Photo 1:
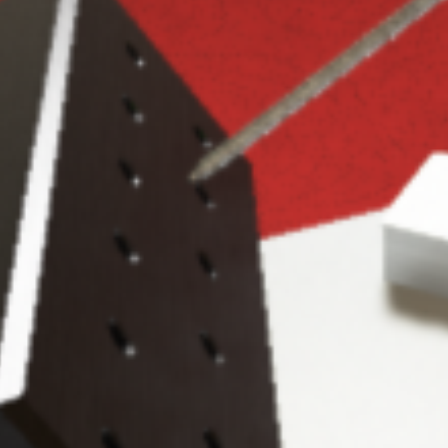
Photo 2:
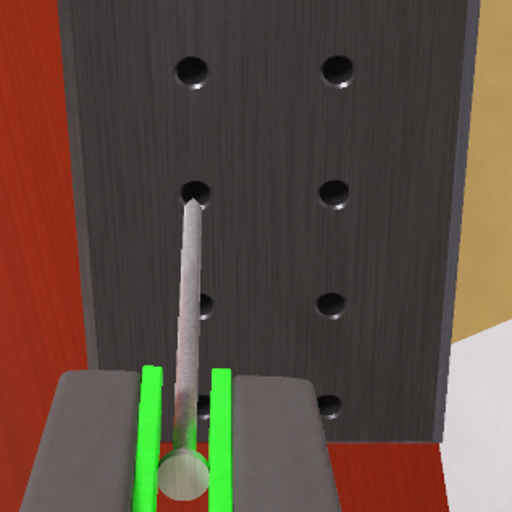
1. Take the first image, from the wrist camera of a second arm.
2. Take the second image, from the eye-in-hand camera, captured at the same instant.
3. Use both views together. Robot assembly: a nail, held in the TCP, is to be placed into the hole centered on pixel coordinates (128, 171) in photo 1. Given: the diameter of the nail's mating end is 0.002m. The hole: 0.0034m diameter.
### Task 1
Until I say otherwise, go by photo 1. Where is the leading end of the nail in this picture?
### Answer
x=187, y=182
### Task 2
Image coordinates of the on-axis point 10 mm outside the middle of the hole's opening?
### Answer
x=195, y=126
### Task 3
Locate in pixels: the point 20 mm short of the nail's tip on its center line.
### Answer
x=328, y=74
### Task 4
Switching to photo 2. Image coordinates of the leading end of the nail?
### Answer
x=193, y=199
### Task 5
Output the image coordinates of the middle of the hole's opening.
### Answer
x=191, y=73
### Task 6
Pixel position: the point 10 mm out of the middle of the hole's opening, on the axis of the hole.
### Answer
x=188, y=120
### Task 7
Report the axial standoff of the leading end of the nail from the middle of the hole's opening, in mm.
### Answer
8.5
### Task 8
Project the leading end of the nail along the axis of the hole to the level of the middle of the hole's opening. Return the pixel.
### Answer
x=195, y=157
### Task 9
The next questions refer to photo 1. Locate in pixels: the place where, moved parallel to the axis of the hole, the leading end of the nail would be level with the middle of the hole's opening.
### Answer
x=126, y=221
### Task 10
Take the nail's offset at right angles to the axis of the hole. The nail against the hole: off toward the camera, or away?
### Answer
toward the camera
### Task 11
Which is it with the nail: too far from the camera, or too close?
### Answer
Too close to the camera, 9.8 mm.
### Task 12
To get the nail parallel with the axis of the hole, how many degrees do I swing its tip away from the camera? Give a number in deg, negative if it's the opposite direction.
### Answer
11.1
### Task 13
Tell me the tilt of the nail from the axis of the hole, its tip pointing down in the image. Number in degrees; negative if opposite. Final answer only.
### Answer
3.8
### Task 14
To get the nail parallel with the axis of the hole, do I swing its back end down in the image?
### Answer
yes
